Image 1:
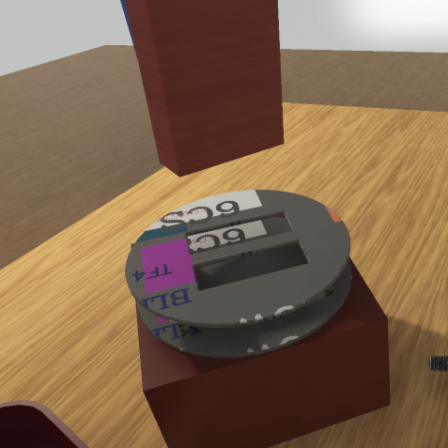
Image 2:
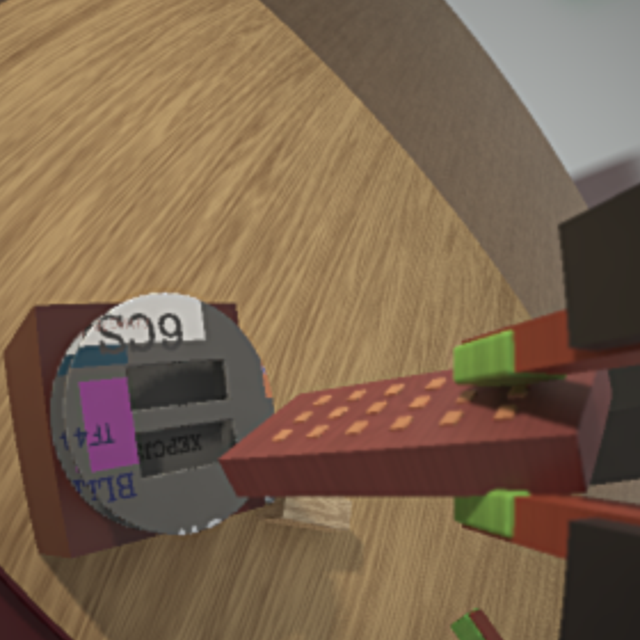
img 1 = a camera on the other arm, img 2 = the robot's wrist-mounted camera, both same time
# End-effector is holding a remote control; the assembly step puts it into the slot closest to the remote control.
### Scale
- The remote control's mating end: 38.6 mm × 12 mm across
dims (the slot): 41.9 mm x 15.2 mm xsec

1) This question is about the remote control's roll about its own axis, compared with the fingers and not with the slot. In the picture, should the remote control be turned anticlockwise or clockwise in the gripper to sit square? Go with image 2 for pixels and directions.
clockwise
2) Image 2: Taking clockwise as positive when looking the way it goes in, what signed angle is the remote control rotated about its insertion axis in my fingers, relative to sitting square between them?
-30°
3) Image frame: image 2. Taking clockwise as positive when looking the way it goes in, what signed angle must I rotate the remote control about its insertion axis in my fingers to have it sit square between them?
30°
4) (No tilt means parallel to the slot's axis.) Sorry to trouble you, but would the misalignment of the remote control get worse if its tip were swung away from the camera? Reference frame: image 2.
No
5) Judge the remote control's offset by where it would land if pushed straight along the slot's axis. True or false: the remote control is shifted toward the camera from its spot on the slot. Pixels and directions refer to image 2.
True
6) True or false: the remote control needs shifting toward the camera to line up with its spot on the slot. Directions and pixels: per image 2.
False
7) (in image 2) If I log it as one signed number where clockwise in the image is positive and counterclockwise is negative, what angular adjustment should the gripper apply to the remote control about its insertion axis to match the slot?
23°
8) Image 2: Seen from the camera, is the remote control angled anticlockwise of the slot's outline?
Yes
